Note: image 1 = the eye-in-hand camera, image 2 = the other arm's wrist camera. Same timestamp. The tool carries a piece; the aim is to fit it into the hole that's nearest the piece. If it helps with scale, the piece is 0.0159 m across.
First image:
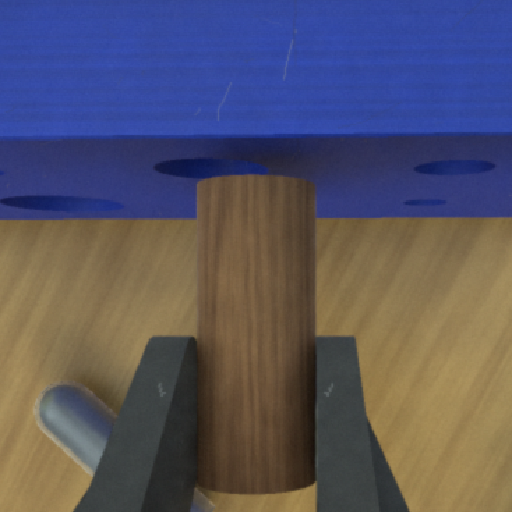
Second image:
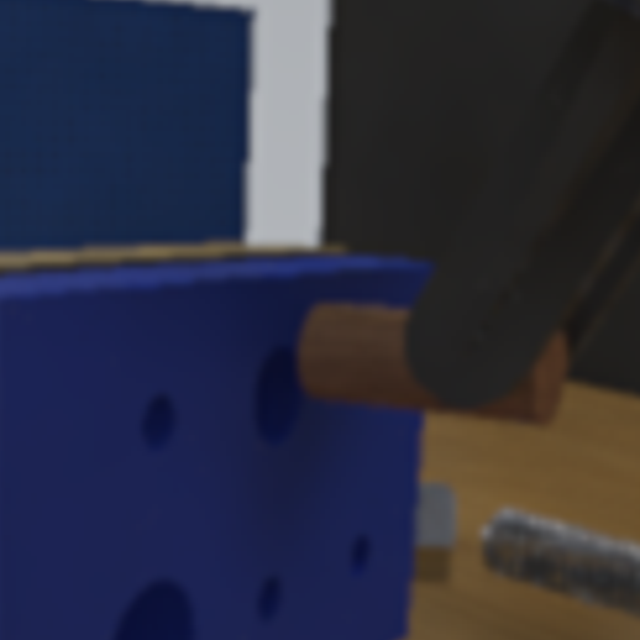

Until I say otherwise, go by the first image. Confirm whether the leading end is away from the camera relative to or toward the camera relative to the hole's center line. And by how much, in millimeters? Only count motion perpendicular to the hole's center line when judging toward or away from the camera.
Toward, 7.9 mm

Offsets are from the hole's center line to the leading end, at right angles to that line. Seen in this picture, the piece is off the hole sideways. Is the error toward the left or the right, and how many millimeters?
Toward the right, 6.2 mm

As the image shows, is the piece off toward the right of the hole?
Yes
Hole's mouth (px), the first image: (211, 169)
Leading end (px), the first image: (256, 186)
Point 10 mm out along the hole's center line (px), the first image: (211, 239)
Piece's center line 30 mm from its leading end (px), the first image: (256, 409)
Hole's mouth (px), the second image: (279, 395)
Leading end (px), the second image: (321, 351)
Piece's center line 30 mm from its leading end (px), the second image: (492, 369)
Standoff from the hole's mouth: 3.6 mm
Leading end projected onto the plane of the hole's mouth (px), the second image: (302, 349)
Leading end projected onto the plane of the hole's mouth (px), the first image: (256, 159)
